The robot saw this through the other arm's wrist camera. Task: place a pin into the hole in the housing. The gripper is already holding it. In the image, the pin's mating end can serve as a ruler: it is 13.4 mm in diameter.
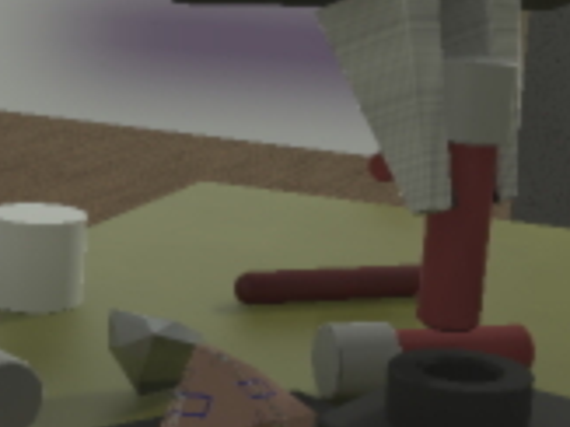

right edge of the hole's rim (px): [500, 372]
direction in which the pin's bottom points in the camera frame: [-0.09, 0.99, 0.12]
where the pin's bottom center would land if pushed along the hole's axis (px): [445, 356]
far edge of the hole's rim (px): [461, 357]

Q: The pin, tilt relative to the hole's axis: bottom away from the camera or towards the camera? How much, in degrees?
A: towards, 0.4 deg
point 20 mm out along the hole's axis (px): [469, 272]
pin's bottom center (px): [447, 325]
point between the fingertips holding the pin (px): [466, 207]
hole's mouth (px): [460, 368]

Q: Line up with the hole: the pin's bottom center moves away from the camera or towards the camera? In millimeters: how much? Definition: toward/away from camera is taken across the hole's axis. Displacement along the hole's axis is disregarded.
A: Hard to tell from this view: probably between 10.0 mm towards and 1.0 mm away. A closer look or another angle would help.
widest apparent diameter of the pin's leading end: 52 px
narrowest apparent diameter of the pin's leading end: 13 px
